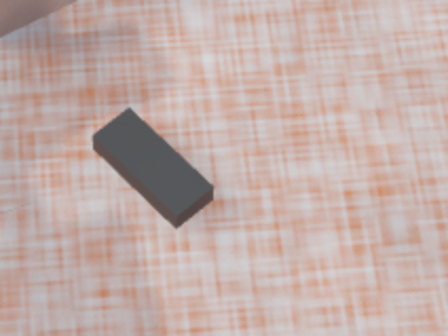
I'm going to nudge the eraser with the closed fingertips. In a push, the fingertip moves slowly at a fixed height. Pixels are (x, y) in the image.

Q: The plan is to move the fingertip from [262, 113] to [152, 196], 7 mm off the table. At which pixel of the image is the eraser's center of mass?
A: [152, 167]

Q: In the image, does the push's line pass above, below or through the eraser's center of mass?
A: Below it

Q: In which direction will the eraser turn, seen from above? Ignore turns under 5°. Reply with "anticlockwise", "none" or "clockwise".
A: clockwise
